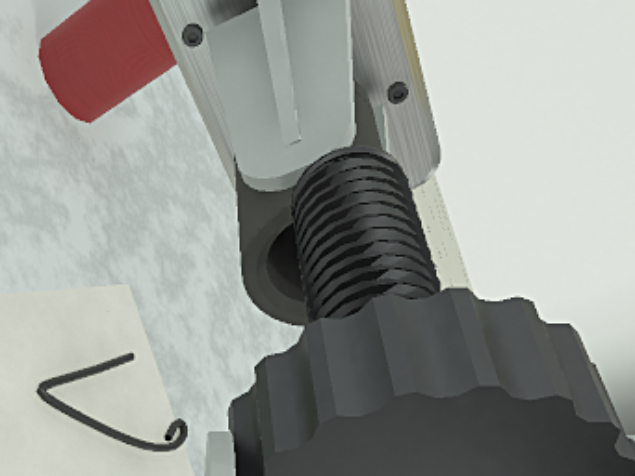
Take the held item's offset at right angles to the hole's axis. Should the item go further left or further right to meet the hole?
left
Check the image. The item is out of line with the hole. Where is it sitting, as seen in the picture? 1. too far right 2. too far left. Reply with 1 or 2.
1
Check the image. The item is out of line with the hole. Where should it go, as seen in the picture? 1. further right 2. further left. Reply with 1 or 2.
2
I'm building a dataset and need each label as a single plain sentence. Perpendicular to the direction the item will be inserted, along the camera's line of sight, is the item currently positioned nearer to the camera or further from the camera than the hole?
It is positioned nearer to the camera.
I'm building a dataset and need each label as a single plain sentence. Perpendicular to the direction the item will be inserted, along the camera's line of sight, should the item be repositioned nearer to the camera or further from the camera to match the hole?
It should be repositioned further from the camera.
